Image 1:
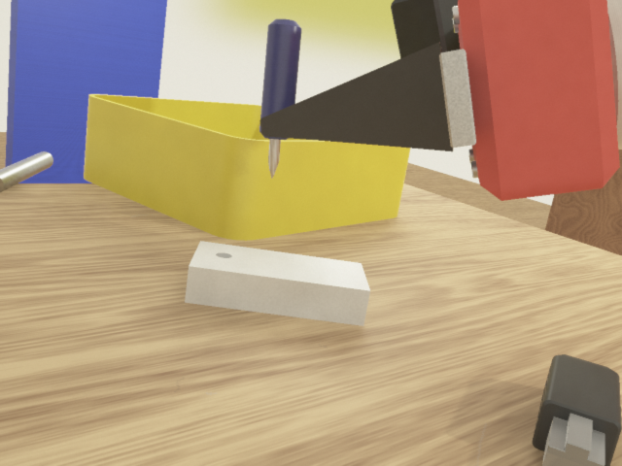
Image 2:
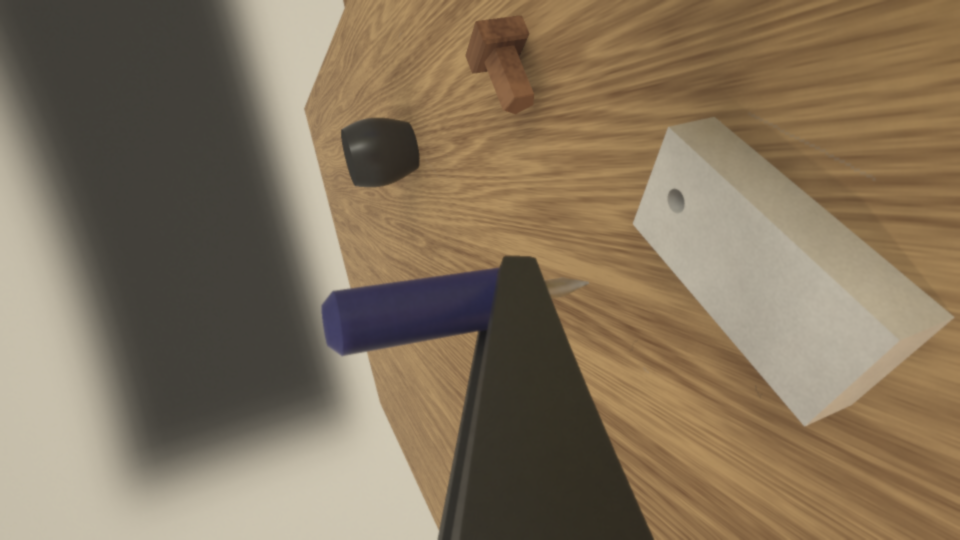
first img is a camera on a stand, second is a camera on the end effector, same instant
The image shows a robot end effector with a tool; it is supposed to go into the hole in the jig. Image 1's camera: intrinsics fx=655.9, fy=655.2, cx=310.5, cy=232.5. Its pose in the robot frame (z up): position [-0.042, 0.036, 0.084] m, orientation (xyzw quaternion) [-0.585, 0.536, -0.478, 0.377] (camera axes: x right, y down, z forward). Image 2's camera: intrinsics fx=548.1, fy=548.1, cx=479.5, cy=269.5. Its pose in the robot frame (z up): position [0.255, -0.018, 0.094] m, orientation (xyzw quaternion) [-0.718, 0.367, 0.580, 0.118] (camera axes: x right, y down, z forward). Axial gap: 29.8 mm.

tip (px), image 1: (272, 178)
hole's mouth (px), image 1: (224, 255)
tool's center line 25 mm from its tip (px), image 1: (278, 101)
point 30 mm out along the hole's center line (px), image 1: (234, 170)
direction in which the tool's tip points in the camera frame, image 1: [-0.09, 0.99, 0.14]
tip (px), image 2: (588, 282)
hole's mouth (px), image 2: (675, 201)
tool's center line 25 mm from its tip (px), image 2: (470, 301)
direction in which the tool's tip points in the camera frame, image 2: [0.93, -0.13, 0.36]
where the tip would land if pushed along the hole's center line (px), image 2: (708, 246)
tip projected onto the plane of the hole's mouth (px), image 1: (260, 262)
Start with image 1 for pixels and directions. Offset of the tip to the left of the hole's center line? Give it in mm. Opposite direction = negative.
-13
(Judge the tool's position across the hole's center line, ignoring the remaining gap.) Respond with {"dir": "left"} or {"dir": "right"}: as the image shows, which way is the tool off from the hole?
{"dir": "right"}
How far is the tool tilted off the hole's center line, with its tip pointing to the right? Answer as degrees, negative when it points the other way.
3
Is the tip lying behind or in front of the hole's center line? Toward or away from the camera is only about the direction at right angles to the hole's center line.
in front
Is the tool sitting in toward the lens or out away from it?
in
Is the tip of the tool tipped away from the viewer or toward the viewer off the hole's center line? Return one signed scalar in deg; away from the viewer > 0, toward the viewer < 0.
-7
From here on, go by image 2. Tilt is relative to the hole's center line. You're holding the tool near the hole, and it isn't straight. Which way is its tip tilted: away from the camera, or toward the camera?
away
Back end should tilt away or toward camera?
away
